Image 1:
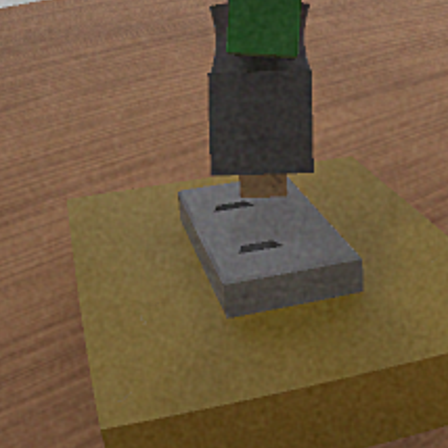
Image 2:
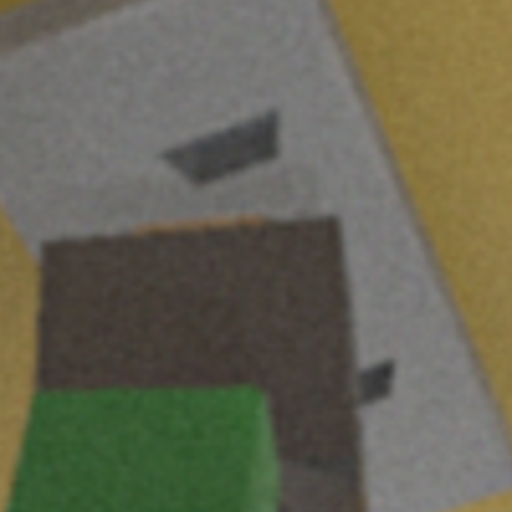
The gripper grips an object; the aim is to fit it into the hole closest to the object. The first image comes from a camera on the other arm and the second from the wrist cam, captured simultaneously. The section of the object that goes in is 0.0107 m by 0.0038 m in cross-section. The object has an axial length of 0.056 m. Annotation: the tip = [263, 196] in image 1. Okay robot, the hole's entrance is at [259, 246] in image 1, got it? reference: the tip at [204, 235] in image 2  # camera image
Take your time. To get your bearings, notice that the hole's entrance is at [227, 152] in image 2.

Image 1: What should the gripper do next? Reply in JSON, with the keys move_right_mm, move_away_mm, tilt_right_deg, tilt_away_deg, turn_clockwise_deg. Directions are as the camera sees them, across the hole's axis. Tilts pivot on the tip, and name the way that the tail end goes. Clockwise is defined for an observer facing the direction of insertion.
{"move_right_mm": -1.9, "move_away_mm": -0.4, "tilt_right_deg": -2, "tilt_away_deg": -15, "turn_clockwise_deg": -16}
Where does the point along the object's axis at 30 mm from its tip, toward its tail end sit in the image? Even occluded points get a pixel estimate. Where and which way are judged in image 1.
[260, 64]
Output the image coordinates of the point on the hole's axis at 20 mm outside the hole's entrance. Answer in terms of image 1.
[253, 165]
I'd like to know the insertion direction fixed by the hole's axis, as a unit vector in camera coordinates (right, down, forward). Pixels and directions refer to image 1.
[0.00, 0.93, 0.36]
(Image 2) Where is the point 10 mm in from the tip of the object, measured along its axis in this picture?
[205, 331]
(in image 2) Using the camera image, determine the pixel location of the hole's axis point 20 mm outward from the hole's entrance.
[227, 282]
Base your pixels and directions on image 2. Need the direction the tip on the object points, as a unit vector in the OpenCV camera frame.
[-0.09, -0.85, 0.52]
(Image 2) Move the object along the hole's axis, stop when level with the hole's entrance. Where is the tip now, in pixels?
[205, 159]
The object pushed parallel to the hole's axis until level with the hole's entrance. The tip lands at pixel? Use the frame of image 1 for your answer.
[267, 245]
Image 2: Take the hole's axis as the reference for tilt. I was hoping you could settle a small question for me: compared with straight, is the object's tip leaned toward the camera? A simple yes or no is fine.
Yes
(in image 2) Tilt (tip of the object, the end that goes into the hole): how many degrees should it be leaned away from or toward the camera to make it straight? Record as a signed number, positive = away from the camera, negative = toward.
15°
